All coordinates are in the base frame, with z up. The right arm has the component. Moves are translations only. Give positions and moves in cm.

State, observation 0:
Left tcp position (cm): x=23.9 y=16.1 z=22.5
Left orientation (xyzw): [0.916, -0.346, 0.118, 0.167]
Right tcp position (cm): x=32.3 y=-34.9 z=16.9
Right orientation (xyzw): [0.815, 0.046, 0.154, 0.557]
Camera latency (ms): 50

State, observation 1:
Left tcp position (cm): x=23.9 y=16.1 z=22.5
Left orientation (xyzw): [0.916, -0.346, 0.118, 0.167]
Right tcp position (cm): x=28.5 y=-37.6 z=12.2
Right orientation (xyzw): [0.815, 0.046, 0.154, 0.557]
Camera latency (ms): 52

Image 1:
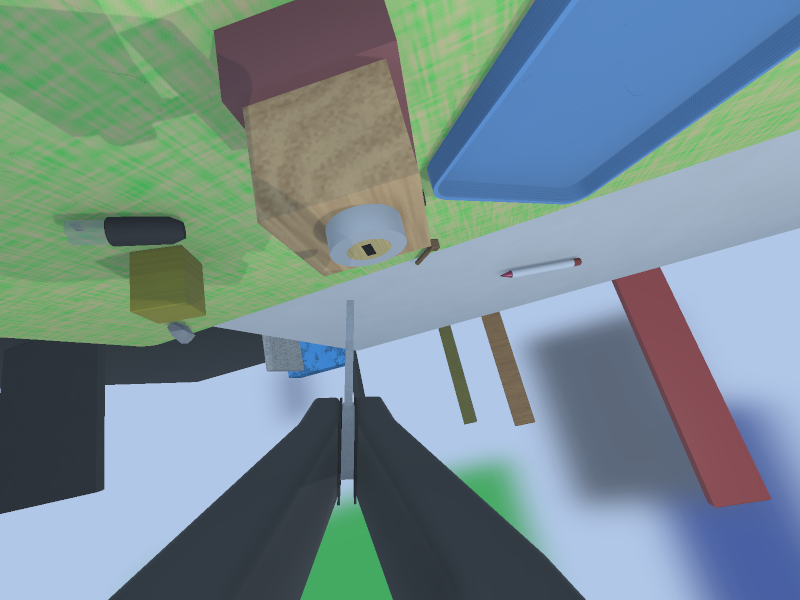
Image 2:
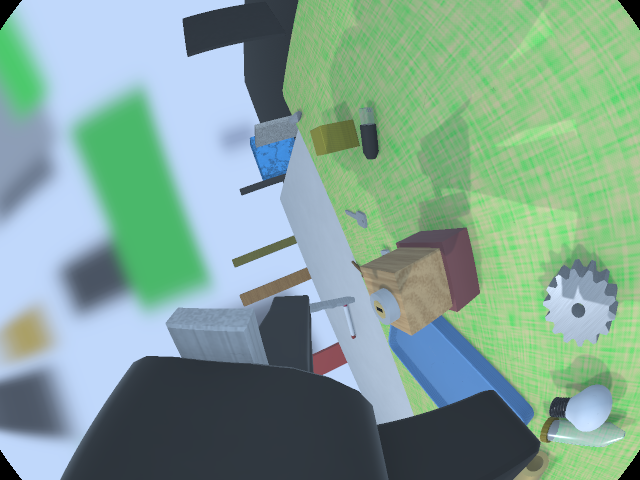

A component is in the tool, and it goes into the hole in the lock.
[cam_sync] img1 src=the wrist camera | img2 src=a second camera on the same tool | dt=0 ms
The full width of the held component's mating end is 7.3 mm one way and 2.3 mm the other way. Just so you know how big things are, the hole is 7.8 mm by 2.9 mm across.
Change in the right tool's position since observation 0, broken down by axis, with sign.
x=-3.8 y=-2.7 z=-4.7
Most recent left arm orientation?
[0.916, -0.346, 0.118, 0.167]
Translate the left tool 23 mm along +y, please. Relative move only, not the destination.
x=0.0 y=2.3 z=0.0
